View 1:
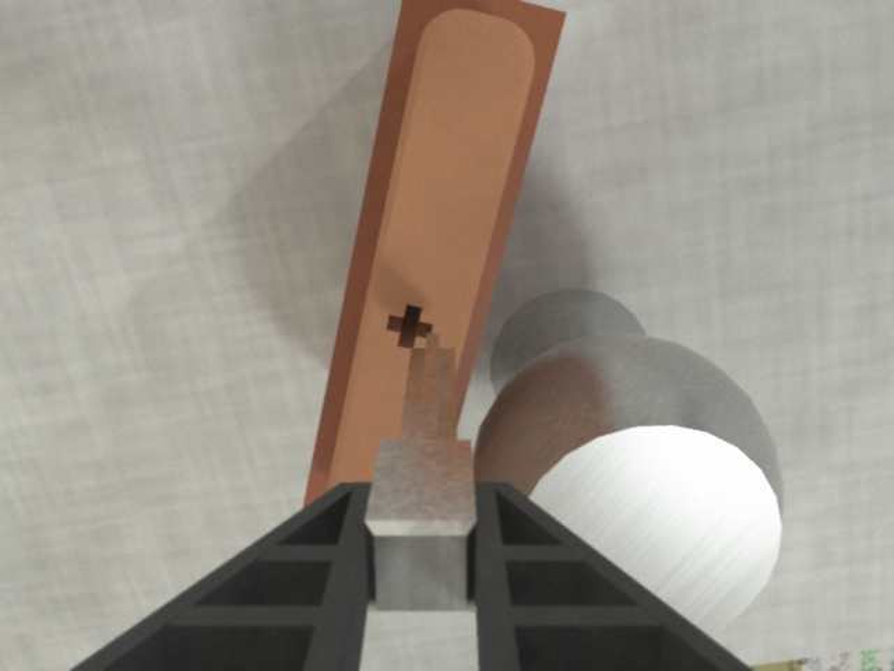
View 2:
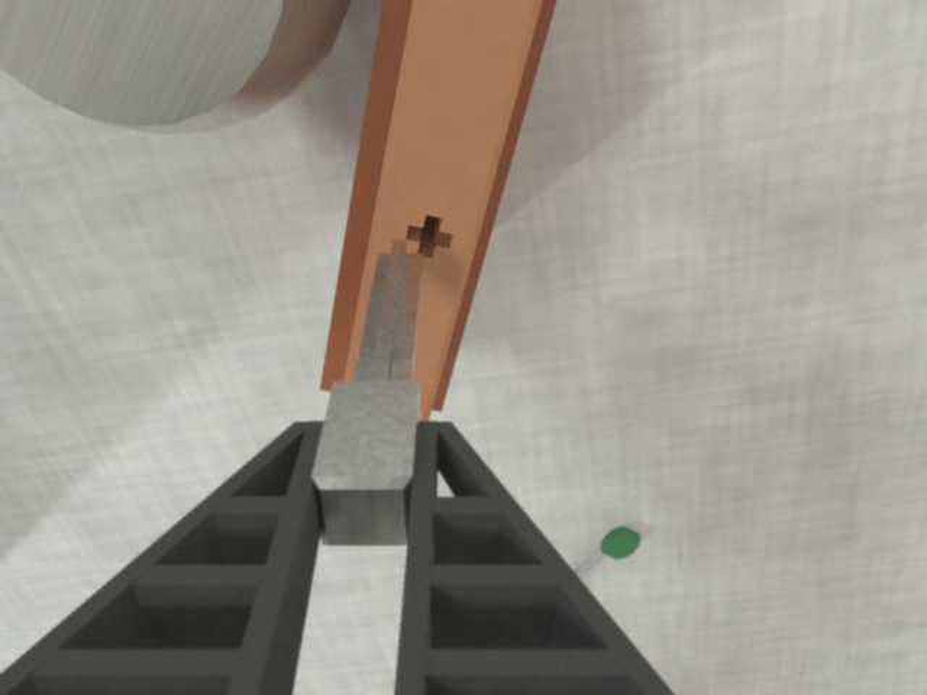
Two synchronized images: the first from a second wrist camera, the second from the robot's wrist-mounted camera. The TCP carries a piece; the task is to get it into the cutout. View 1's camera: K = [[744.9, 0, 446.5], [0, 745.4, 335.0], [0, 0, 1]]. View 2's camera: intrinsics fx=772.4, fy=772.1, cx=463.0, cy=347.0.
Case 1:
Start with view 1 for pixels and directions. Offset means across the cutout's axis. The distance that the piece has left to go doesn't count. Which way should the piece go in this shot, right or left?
It should go left.
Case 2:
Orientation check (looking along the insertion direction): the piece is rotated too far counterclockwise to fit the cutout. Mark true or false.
True
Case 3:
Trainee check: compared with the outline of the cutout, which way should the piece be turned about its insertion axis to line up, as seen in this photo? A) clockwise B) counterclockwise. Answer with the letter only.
A
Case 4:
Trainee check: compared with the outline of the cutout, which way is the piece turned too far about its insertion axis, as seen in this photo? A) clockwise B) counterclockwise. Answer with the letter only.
B
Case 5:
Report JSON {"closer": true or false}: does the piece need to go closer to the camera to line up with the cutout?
{"closer": true}
